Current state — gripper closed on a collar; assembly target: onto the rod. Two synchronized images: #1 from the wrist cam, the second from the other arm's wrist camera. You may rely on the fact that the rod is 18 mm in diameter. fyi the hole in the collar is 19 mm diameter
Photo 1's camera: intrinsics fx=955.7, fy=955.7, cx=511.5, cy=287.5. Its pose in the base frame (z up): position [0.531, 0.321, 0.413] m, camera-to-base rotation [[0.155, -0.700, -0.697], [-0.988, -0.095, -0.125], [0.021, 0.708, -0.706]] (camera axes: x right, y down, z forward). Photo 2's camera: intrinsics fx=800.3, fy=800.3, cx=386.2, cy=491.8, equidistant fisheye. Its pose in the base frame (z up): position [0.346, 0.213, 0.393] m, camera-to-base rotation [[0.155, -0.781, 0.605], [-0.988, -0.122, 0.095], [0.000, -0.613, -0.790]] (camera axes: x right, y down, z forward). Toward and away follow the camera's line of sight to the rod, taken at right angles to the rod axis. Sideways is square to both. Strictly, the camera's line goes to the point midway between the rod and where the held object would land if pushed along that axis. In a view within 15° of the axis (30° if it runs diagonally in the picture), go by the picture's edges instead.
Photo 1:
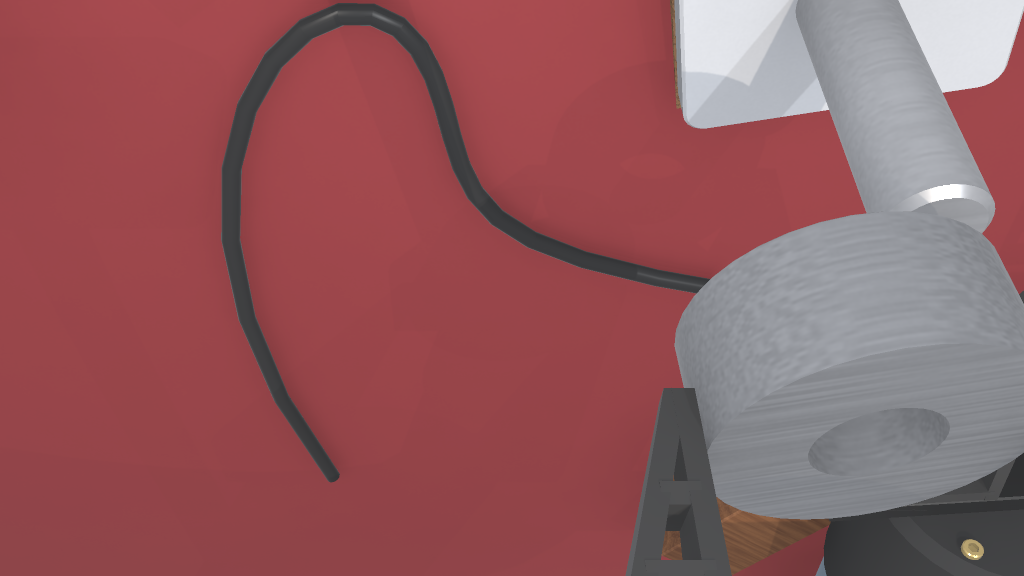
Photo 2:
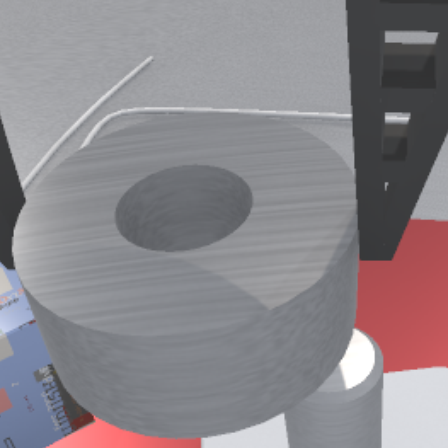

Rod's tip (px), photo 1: (937, 230)
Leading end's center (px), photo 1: (833, 318)
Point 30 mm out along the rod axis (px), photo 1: (1006, 394)
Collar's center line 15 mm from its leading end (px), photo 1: (863, 404)
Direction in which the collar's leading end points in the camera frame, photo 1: [-0.08, -0.79, 0.61]
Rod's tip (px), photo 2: (330, 356)
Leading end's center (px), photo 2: (200, 312)
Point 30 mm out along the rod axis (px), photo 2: (323, 220)
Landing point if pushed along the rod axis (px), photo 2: (214, 370)
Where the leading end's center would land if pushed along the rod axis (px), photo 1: (811, 246)
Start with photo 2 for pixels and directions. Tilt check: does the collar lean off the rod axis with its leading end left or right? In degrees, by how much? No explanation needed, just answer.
2° left
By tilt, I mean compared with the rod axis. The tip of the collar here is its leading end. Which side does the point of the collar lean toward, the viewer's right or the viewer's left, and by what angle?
The viewer's left, 2°
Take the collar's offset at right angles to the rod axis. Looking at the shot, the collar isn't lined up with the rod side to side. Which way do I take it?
Right
